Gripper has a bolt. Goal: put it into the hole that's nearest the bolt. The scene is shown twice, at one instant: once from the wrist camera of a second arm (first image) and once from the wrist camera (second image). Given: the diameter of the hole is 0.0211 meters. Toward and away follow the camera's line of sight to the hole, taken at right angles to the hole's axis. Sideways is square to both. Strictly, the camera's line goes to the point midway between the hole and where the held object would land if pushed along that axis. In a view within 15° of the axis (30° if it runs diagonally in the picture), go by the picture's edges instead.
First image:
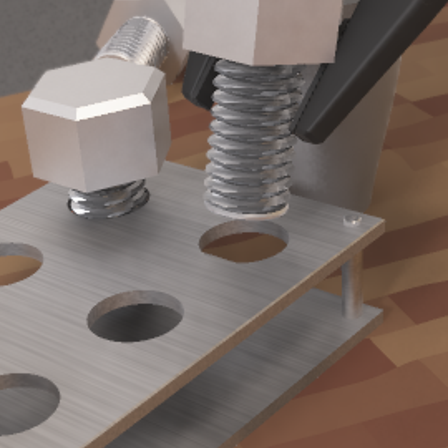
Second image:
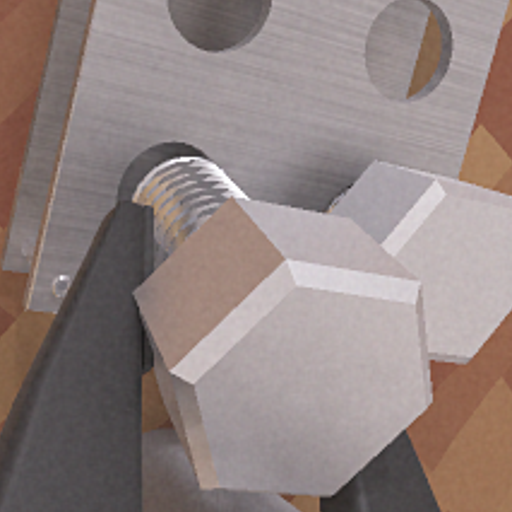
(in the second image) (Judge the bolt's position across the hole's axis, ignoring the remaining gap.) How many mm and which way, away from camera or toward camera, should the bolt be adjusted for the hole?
1 mm away from the camera.

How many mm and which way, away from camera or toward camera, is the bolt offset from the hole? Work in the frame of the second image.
1 mm toward the camera.

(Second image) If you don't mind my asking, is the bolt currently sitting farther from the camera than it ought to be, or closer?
closer

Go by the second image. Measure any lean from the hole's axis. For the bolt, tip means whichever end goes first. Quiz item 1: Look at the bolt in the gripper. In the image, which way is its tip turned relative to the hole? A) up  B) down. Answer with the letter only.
A

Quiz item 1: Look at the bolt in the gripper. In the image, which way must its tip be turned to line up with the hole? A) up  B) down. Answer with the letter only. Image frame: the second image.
B
